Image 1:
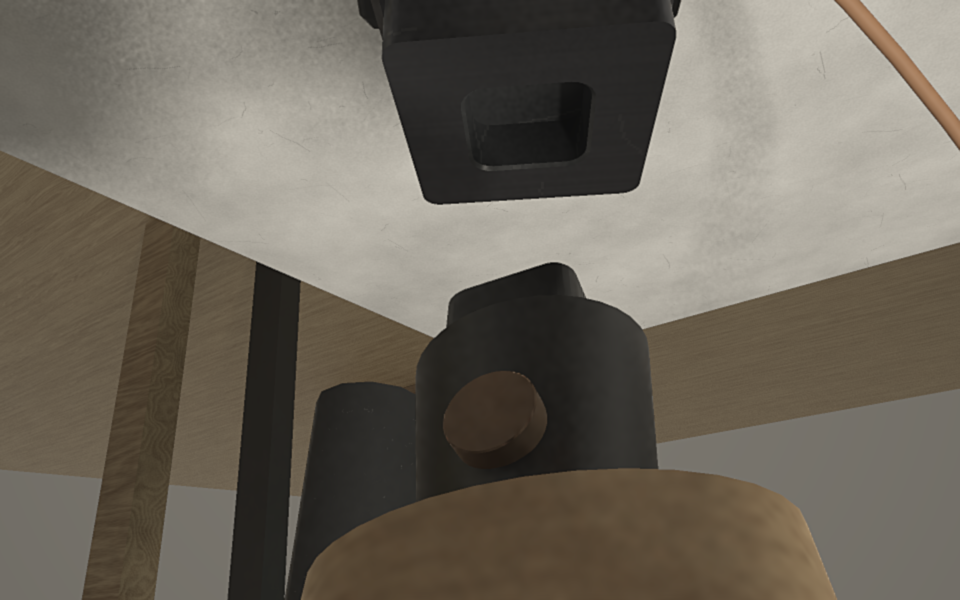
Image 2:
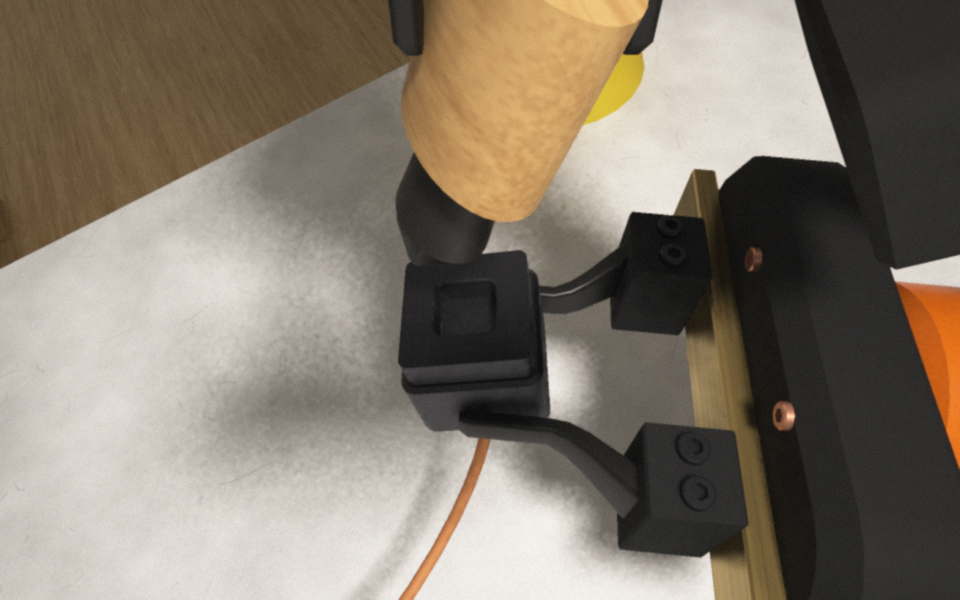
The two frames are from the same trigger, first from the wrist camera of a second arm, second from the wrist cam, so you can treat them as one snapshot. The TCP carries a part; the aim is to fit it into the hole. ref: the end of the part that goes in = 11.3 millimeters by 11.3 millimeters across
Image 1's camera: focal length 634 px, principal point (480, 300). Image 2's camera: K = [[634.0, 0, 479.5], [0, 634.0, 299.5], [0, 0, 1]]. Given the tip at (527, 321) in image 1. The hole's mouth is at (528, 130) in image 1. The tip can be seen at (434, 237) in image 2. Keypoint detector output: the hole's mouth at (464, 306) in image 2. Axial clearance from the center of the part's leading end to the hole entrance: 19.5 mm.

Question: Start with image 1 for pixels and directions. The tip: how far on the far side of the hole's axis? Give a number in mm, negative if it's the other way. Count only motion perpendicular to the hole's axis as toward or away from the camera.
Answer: 1.5
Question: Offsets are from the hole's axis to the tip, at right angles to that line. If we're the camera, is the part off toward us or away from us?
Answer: away from us
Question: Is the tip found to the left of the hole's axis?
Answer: Yes
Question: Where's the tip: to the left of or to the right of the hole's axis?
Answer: Left
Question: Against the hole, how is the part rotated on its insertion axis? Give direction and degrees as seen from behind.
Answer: Anticlockwise 19°
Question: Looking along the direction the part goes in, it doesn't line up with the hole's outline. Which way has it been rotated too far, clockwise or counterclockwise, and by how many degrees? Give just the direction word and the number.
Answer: counterclockwise 19
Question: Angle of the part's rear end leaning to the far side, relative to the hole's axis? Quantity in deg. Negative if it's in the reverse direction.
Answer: -26
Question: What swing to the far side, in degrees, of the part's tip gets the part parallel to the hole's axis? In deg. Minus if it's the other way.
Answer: -26
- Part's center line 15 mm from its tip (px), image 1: (533, 465)
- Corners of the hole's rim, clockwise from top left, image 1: (462, 92), (594, 82), (585, 162), (474, 170)
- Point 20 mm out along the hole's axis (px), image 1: (540, 319)
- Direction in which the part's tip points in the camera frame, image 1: [0.03, -0.64, 0.77]
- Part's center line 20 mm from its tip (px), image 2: (467, 148)
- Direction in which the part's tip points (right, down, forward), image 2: [-0.29, 0.54, 0.79]
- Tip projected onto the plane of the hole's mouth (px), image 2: (457, 302)
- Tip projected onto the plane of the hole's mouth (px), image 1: (517, 141)
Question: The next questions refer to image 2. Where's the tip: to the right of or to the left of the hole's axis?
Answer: Left
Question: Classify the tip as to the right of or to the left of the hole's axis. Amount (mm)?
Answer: Left, 1.1 mm
